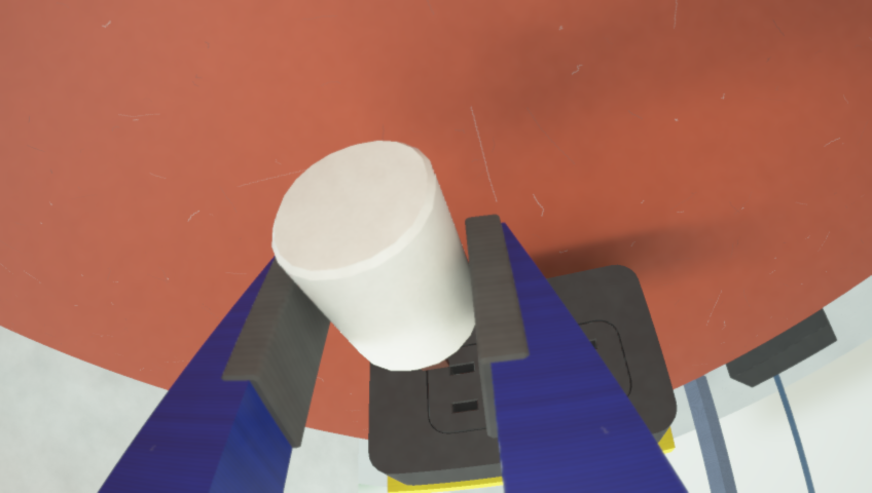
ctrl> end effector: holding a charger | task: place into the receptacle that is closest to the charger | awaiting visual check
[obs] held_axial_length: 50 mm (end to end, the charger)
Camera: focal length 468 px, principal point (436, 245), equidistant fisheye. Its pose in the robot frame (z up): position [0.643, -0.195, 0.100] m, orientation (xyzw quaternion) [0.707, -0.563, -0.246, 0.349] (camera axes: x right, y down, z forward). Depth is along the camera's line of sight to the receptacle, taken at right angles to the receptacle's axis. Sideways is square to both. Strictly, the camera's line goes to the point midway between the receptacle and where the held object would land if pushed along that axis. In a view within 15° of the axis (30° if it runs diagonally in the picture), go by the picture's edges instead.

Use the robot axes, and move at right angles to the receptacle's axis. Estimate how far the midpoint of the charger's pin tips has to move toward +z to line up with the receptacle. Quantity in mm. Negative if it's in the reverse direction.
-3.1

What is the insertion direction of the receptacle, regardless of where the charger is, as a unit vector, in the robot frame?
[-0.87, -0.49, 0.00]

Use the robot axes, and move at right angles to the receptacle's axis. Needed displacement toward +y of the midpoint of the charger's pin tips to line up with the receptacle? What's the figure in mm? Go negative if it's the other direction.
+1.0

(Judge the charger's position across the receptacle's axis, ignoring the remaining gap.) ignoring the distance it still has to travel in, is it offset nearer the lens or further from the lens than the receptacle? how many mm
nearer the lens, 3.3 mm

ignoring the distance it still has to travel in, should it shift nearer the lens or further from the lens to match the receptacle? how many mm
further from the lens, 3.3 mm

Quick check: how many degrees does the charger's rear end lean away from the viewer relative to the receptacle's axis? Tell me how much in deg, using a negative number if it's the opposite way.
0

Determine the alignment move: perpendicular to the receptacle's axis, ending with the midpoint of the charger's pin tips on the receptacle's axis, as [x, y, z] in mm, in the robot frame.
[-0.6, 1.0, -3.1]

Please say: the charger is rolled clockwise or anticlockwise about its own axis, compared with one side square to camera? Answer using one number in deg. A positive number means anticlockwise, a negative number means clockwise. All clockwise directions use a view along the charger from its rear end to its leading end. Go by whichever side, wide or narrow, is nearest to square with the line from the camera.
-26

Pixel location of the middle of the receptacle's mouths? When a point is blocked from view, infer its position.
(463, 387)

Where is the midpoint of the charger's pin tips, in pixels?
(434, 341)

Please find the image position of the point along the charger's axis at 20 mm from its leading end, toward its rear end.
(407, 298)

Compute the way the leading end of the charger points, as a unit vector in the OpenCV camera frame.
[0.27, 0.60, 0.75]

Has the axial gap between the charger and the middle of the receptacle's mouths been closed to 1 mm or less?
No

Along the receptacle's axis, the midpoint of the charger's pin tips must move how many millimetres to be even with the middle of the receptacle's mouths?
38.0 mm

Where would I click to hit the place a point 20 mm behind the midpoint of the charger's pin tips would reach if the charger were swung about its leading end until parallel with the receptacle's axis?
(408, 297)
